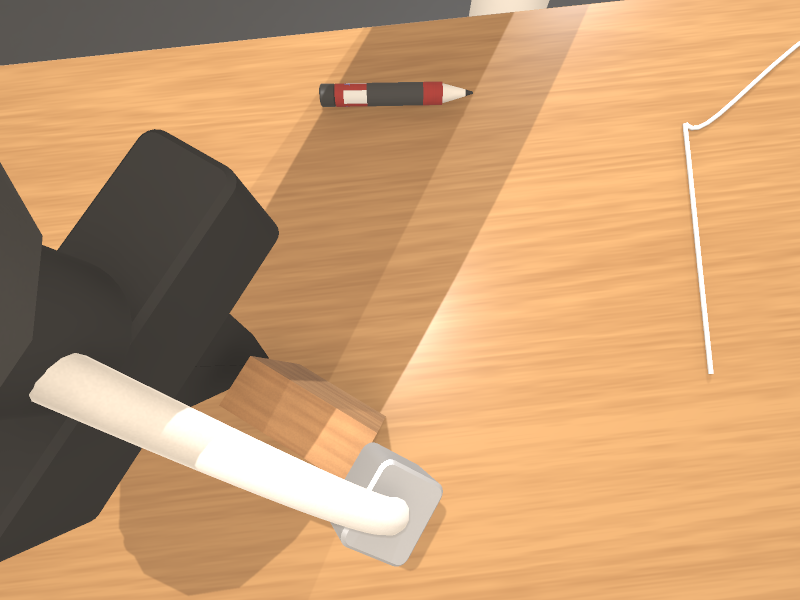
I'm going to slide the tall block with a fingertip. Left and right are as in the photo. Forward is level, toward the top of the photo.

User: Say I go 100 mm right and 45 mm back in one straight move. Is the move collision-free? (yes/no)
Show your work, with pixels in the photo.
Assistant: Path of the gripper's tip: [255, 361] to [405, 431]
Height above the table: 7 mm to 7 mm
After 13 mm, a finger hits the tall block at [237, 377].
Answer: no
